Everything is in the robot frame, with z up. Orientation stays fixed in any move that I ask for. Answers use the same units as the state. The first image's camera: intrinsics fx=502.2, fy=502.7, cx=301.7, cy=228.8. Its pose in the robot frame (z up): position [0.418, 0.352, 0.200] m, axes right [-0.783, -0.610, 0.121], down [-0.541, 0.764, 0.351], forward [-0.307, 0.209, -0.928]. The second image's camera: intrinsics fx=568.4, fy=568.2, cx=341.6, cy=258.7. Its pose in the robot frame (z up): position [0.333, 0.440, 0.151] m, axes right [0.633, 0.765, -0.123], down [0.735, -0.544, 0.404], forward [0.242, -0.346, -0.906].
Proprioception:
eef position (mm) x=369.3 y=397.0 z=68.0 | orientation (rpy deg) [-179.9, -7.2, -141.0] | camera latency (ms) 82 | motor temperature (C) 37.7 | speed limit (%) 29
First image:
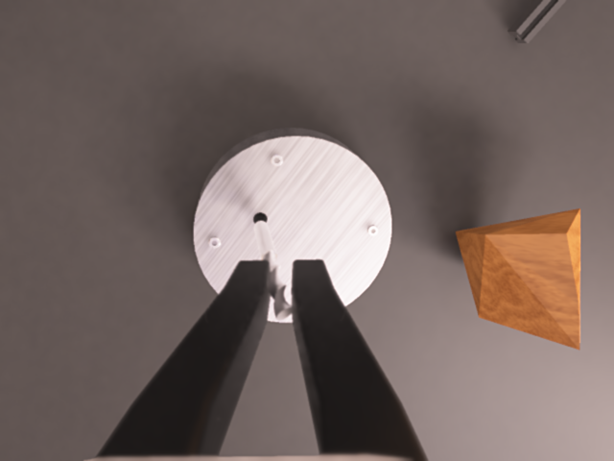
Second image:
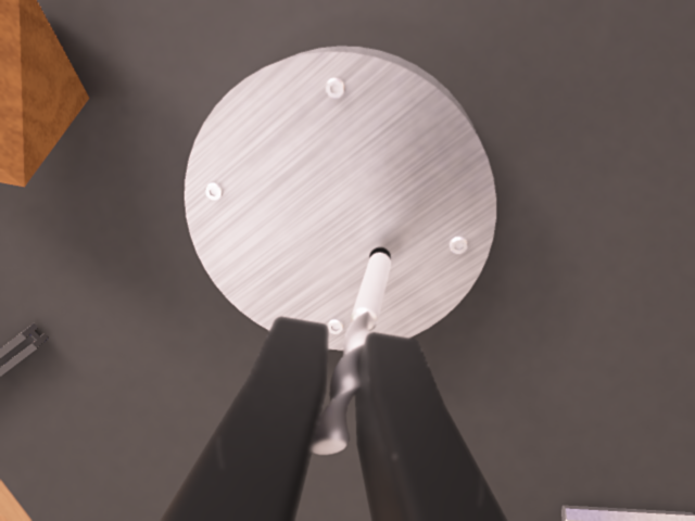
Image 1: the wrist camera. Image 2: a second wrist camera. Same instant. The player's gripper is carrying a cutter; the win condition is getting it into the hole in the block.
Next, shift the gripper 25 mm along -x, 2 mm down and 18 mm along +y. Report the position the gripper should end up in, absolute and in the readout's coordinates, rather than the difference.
x=344.3 y=415.0 z=66.0
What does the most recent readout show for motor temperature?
37.7 C
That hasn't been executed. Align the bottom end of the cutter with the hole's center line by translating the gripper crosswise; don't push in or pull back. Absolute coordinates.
x=369.9 y=396.0 z=68.0
